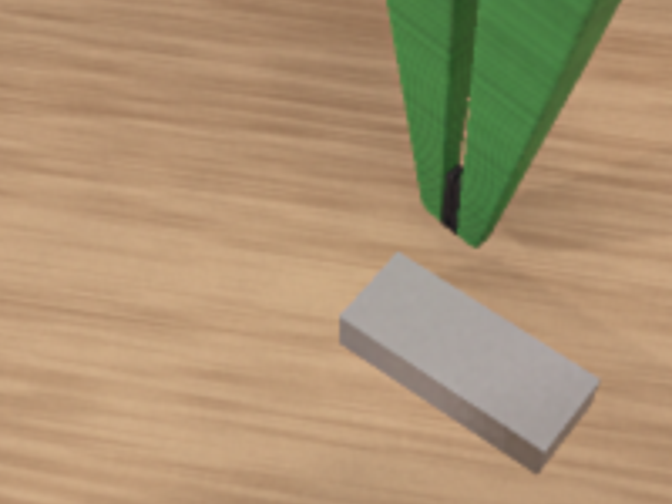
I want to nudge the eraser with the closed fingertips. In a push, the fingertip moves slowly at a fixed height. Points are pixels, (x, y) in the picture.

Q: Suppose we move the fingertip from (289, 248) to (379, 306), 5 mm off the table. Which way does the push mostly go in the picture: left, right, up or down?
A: right

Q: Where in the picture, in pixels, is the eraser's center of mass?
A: (466, 361)

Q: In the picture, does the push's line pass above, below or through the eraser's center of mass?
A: Through it

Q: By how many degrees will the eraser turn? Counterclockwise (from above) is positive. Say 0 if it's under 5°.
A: 0
